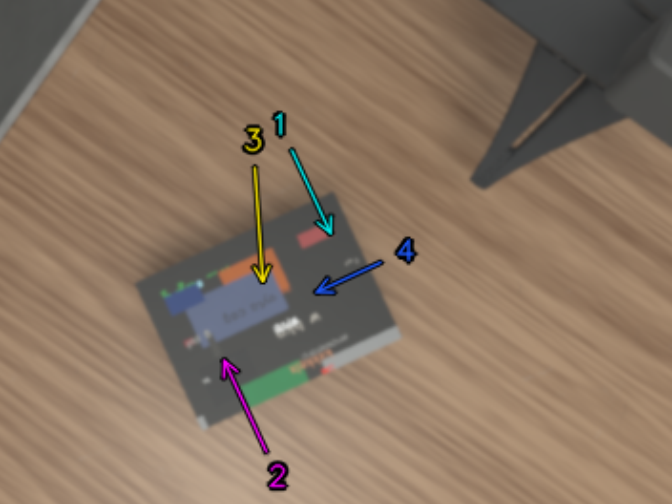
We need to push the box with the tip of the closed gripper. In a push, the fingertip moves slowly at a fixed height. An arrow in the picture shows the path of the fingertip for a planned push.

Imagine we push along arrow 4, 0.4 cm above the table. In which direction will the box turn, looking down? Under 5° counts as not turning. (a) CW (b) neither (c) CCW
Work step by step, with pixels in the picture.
The push goes from (380, 262) to (317, 291).
In the picture, it goes mostly left.
The center of mass is at (265, 312).
The push's line passes through the center of mass.
Pushing left, through the center of mass, slides it with almost no turn.
Answer: b
